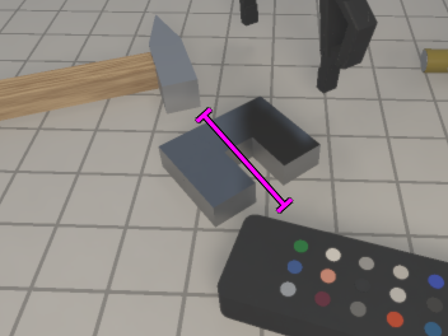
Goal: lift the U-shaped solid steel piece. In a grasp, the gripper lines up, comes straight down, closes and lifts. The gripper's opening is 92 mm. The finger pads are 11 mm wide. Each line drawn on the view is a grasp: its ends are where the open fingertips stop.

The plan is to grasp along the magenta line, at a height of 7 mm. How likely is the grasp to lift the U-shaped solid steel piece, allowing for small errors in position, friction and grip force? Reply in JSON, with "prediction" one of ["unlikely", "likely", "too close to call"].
{"prediction": "likely"}
